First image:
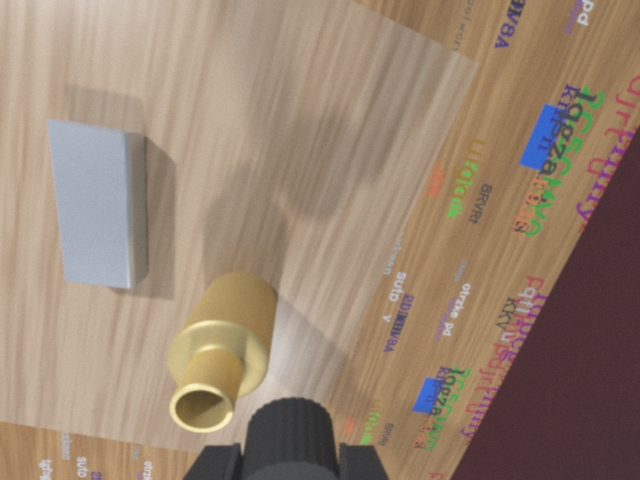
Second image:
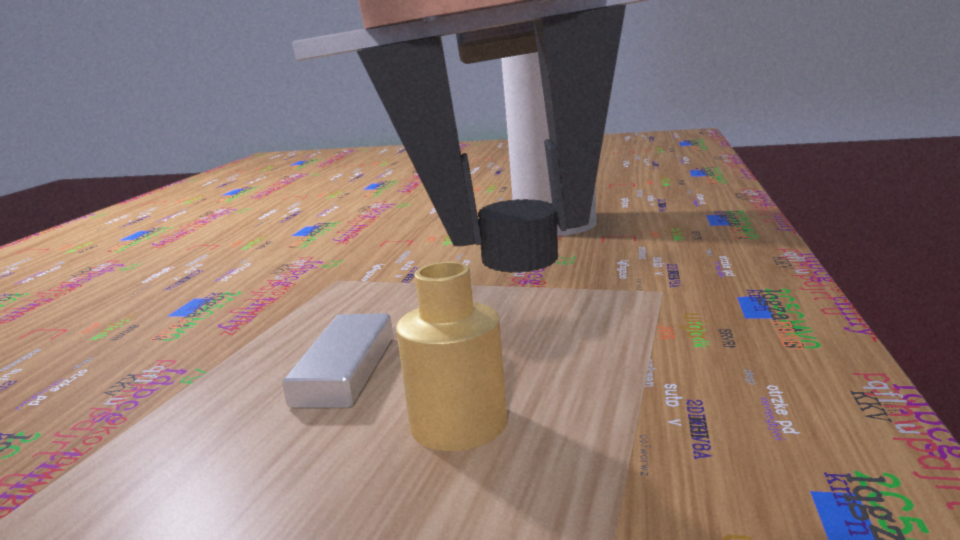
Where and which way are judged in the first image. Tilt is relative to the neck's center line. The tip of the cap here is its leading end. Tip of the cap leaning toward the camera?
Yes
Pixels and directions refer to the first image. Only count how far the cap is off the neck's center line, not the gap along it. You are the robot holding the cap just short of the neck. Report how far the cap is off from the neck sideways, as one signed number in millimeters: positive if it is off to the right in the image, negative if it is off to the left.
+28.8 mm
